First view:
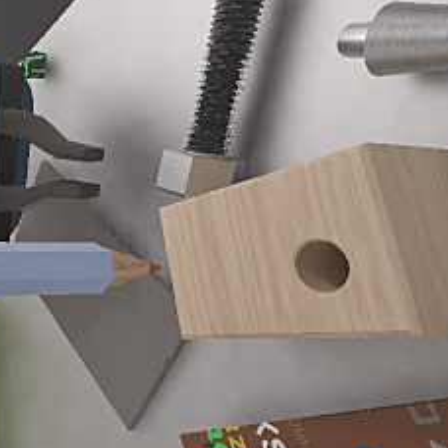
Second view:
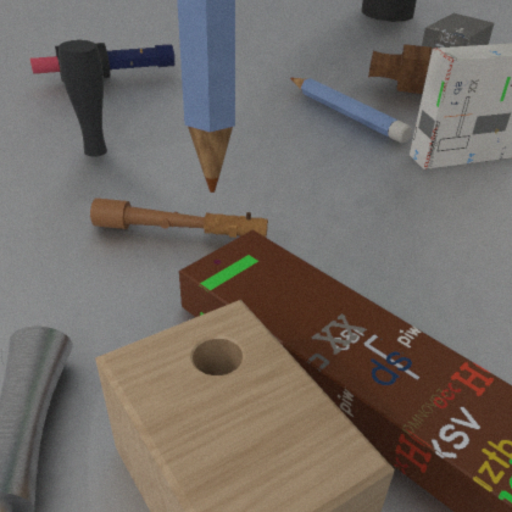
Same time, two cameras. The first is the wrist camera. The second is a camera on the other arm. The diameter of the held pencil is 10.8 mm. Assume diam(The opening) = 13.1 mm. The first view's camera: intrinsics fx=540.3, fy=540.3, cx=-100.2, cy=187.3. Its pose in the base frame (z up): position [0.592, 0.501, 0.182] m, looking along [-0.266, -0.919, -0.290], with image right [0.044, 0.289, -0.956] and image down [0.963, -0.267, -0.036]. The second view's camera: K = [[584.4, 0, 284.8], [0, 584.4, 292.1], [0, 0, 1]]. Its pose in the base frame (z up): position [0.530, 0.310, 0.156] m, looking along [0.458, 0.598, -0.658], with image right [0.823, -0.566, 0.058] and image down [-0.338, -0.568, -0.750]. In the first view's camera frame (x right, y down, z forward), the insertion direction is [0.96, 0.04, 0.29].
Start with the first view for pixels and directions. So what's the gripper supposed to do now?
It's lined up and straight, so push it straight in.
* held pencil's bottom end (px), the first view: (159, 267)
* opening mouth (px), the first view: (319, 266)
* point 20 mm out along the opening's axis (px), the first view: (258, 266)
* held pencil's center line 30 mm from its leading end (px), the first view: (40, 268)
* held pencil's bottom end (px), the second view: (212, 191)
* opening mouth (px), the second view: (217, 355)
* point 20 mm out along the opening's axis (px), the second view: (216, 298)
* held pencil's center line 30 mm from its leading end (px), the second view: (208, 41)
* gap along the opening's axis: 49 mm
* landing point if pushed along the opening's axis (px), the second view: (216, 353)
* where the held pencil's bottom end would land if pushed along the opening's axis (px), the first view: (321, 266)
